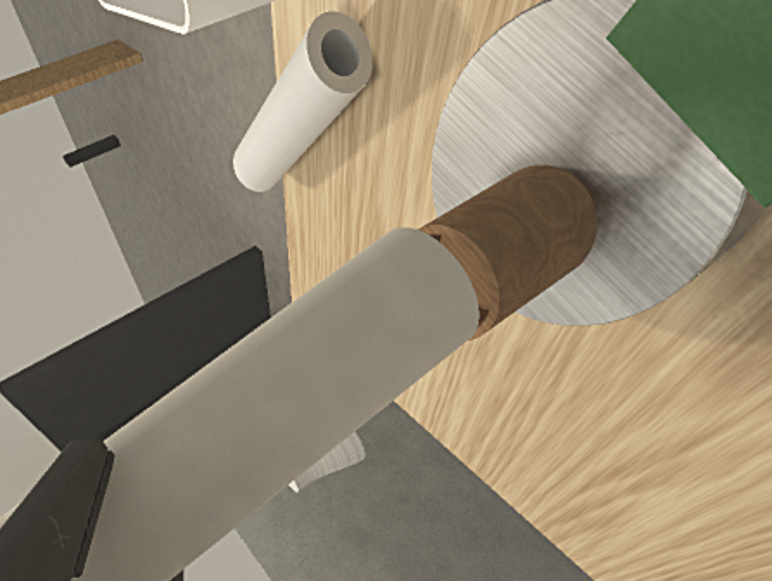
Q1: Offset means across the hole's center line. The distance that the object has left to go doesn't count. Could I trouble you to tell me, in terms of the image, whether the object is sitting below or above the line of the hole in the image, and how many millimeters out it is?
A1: Above, 2.5 mm
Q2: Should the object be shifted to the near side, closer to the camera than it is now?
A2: No
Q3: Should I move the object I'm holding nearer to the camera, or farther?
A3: I should move it farther.
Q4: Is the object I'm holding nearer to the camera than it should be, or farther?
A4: It's nearer than it should be.
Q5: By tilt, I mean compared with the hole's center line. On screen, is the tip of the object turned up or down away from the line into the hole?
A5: up
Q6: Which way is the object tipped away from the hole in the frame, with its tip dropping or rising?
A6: rising
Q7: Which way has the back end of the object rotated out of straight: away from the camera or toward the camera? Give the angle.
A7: Away from the camera, 7°
